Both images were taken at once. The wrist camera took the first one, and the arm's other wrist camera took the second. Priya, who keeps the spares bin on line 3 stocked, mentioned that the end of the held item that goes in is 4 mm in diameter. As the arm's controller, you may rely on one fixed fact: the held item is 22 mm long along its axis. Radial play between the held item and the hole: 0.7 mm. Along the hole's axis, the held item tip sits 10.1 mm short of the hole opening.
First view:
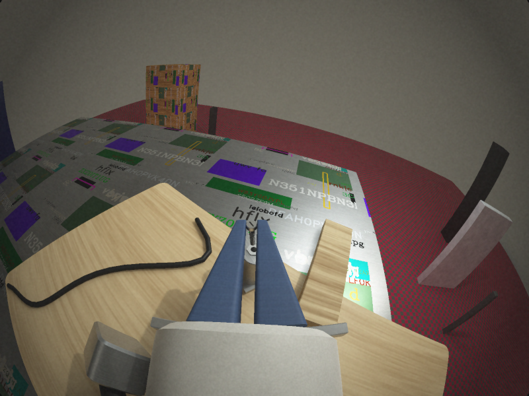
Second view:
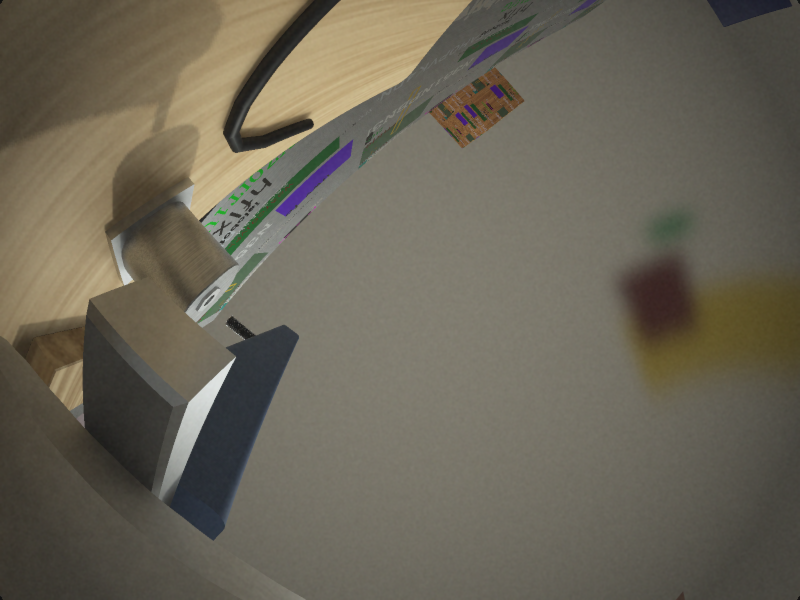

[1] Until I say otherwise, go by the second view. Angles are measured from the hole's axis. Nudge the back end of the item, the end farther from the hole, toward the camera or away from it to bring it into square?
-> Away from it
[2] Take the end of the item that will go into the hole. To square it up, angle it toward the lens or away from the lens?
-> Toward the lens
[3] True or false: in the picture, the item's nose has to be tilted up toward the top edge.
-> True
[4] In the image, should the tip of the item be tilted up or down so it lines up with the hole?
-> up
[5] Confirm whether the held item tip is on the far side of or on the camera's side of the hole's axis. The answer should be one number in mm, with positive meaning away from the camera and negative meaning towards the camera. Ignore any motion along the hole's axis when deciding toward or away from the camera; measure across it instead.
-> -3.4
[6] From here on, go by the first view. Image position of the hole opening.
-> (253, 249)
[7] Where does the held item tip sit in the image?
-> (252, 243)
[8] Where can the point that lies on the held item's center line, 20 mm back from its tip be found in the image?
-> (251, 226)
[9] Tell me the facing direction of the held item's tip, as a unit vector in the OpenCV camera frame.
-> [0.00, 0.76, 0.65]
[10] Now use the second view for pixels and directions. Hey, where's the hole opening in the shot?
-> (209, 300)
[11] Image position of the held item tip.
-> (228, 320)
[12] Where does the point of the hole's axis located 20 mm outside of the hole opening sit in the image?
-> (249, 340)
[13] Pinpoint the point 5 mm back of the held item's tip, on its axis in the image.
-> (240, 329)
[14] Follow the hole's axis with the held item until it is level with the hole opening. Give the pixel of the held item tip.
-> (208, 298)
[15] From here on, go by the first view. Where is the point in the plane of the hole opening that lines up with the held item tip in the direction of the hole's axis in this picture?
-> (251, 251)
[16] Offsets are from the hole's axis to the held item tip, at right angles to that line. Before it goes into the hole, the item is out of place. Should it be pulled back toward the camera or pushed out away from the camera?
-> Pushed out
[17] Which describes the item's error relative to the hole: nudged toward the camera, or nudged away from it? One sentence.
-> It's nudged toward the camera.
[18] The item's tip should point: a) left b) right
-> a
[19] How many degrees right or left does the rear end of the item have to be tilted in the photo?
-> 9.0° right.
